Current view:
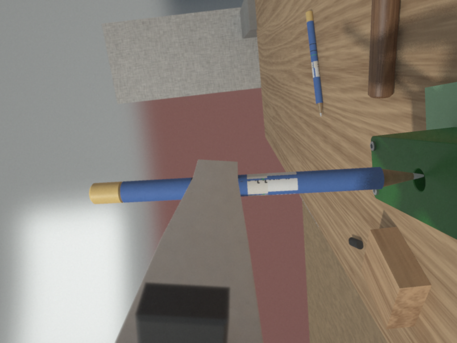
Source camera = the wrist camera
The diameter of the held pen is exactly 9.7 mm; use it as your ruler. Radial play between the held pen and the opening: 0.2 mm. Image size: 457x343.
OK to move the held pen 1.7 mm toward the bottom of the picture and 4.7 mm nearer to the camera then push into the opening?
Not yet. That move goes the wrong way. Tilt the held pen's tail end 3 deg toward the bottom of the picture and 3 deg nearer to the camera, pivoting on its leading end. Shift the held pen 1.7 mm toward the bottom of the picture and 4.7 mm further from the camera. Then guide it straight in.

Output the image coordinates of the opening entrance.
(418, 180)

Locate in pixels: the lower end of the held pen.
(423, 175)

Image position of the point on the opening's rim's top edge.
(417, 168)

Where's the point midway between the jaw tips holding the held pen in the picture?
(216, 184)

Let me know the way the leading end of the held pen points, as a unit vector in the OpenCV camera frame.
[1.00, -0.06, -0.07]

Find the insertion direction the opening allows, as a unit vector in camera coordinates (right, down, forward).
[0.99, -0.11, -0.02]

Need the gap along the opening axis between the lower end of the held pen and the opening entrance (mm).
0.2 mm

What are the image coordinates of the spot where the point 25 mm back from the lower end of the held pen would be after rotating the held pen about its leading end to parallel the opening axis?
(365, 182)

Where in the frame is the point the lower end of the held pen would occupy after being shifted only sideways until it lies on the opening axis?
(418, 180)

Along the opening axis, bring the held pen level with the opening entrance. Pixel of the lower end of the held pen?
(423, 175)
